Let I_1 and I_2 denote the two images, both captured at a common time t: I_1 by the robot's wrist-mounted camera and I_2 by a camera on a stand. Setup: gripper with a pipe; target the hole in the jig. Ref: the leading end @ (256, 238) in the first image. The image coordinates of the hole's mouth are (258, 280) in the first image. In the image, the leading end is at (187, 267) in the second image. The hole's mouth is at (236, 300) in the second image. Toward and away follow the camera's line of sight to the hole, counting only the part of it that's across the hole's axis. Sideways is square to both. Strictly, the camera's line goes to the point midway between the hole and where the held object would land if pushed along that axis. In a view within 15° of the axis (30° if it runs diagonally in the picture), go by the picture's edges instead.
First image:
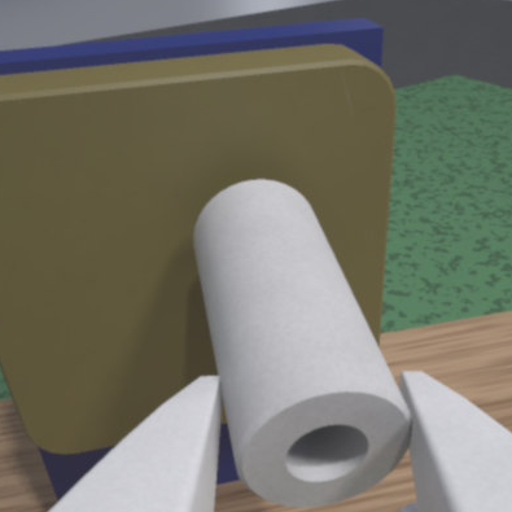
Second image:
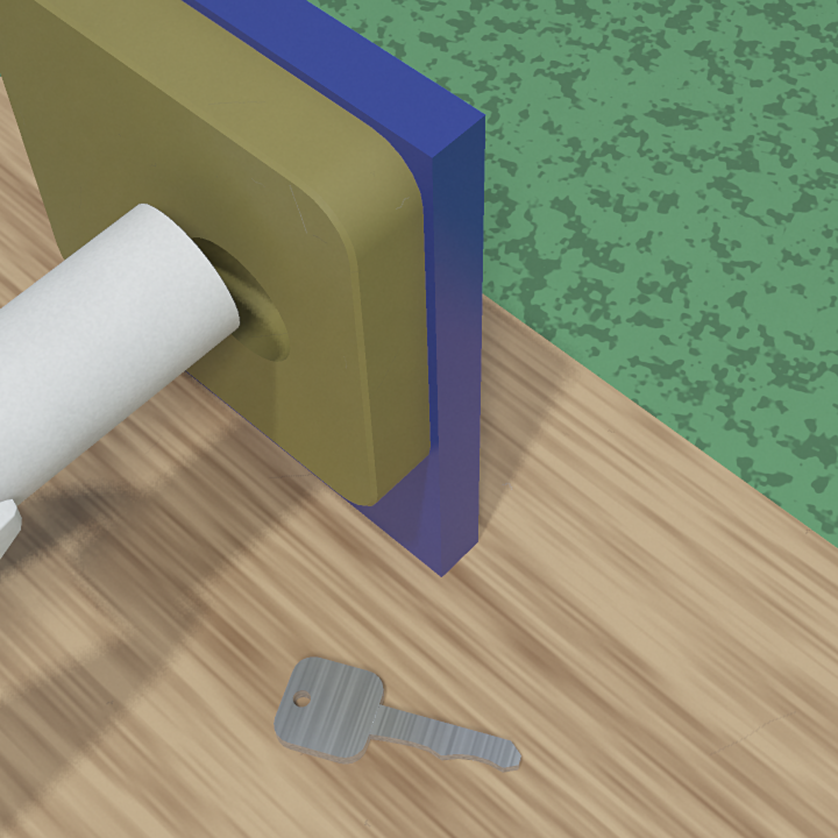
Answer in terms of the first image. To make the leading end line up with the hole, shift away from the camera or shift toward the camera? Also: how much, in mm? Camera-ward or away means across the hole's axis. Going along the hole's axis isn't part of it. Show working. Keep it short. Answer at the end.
The first image: leading end at (256, 238), hole at (258, 280)
The second image: leading end at (187, 267), hole at (236, 300)
Let g be the gap along the axis, d the offset away from the first image's camera, and s the offset to the right in the first image
s ≈ 3.9 mm
In the first image it looks -8.9 mm out along the axis: 0.53 g + 0.85 d - 0.02 s = -8.9
In the second image it looks 3.1 mm out along the axis: 0.93 g + 0.22 d - 0.29 s = 3.1
Solving: g = 8.2 mm, d = -15.5 mm
So: away, 15.5 mm
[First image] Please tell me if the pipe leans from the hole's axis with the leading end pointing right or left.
right
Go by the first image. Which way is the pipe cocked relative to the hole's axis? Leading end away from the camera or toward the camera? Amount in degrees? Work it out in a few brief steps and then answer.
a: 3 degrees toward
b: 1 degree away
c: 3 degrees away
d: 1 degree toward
If it were straight, the pipe would be seen about 29° from end-on
It's seen about 32° from end-on
Its rear end leans 32 - 29 = 3° away from the camera, so its leading end points toward the camera
So: a
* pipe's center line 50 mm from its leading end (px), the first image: (306, 390)
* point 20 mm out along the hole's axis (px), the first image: (278, 323)
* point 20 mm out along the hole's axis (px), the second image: (157, 363)
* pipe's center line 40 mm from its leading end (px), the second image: (10, 405)
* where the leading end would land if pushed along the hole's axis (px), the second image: (220, 242)
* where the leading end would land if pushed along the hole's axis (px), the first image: (248, 223)
